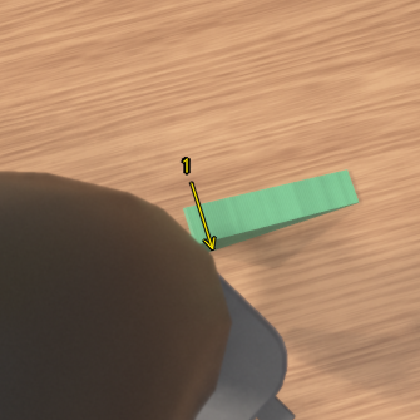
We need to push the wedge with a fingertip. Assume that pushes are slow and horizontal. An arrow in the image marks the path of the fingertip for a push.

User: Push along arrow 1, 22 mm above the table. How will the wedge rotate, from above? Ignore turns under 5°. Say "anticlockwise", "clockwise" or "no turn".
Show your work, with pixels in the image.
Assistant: The push goes from (191, 183) to (212, 248).
In the image, it goes mostly down.
The center of mass is at (253, 215).
The push's line passes left of the center of mass.
Pushing down, left of the center of mass, turns it counterclockwise.
Answer: anticlockwise
